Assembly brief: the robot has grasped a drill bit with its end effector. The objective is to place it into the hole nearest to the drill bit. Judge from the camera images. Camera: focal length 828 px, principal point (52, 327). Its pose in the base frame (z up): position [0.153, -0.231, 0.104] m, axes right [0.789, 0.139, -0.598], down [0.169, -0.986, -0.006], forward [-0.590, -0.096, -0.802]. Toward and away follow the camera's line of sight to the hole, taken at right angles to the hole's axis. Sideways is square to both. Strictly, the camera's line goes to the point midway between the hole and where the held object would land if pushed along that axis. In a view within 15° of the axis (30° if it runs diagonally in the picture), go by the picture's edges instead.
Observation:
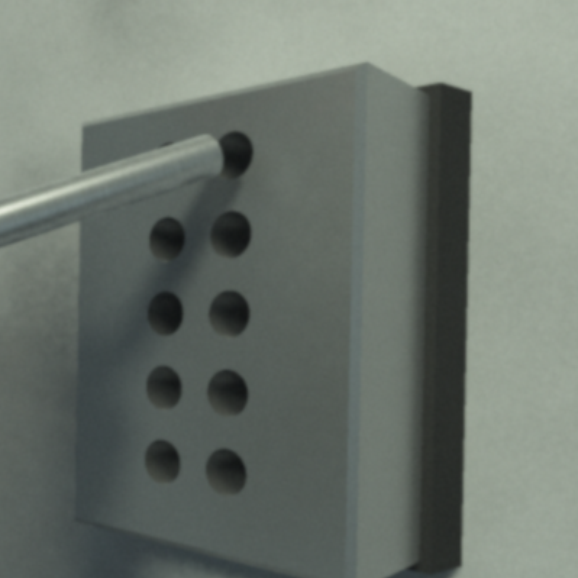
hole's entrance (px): (232, 155)
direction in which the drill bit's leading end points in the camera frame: [0.88, -0.33, 0.33]

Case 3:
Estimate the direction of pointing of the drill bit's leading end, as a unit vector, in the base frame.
[0.45, 0.42, -0.79]

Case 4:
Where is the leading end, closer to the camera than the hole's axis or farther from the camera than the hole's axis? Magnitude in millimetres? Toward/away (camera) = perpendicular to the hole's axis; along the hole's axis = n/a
0.3 mm closer

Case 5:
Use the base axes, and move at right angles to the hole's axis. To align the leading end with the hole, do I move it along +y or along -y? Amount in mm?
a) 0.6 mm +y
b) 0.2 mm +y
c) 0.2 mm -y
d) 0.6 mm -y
a
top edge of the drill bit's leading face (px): (211, 137)

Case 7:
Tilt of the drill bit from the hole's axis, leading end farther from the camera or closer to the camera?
closer

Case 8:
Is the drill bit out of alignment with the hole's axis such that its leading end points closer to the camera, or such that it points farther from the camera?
closer

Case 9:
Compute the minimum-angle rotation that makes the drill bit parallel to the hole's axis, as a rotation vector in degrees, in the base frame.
[-24, 20, -3]

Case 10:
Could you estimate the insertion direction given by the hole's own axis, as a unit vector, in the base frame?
[0.14, 0.02, -0.99]

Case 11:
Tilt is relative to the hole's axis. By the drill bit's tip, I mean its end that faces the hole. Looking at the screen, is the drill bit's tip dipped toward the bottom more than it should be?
No
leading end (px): (213, 154)
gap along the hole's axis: 4.8 mm
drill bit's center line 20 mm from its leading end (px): (85, 195)
